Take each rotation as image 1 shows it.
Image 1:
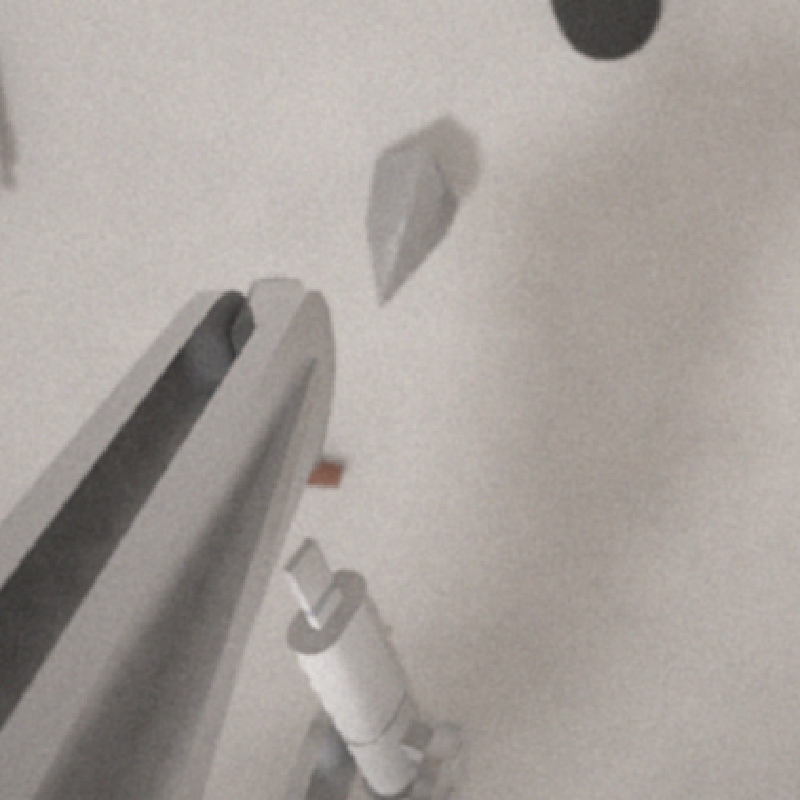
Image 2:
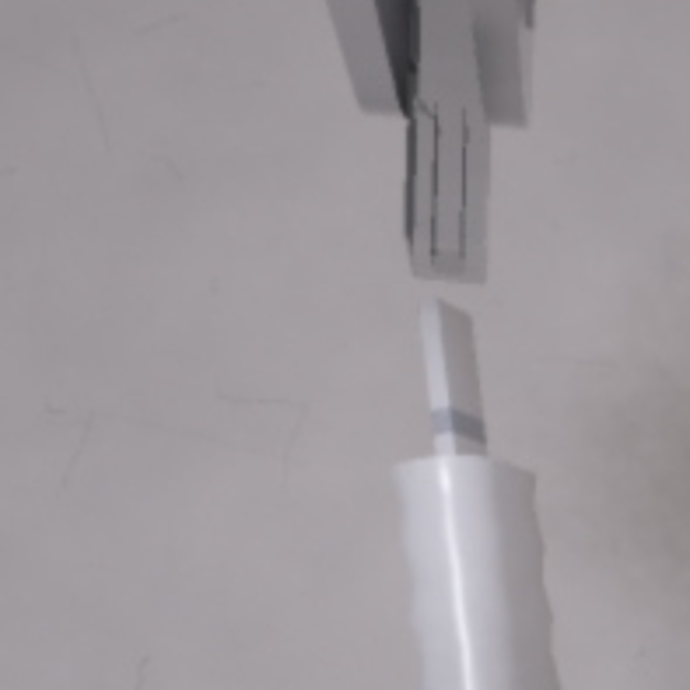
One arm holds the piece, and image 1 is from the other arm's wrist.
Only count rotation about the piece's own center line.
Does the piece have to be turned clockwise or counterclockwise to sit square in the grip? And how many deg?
Counterclockwise, 7.3 deg
